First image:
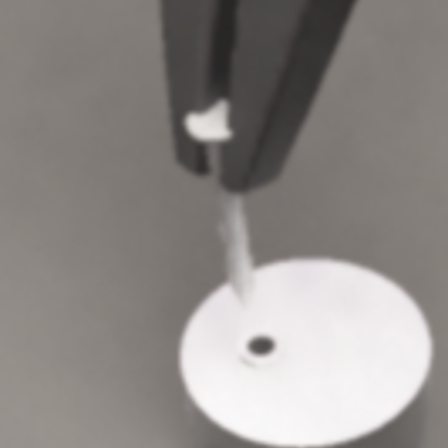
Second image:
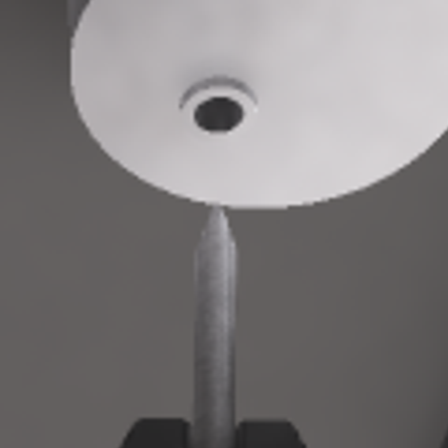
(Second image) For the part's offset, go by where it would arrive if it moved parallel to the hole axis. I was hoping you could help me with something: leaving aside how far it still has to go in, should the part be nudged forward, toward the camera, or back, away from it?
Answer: forward
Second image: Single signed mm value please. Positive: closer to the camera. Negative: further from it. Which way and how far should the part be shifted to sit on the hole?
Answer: 2.2
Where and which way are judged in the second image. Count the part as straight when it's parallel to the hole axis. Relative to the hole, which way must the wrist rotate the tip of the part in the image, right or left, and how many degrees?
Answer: Left, 4 degrees
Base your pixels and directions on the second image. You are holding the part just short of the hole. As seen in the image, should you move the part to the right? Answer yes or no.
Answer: Yes
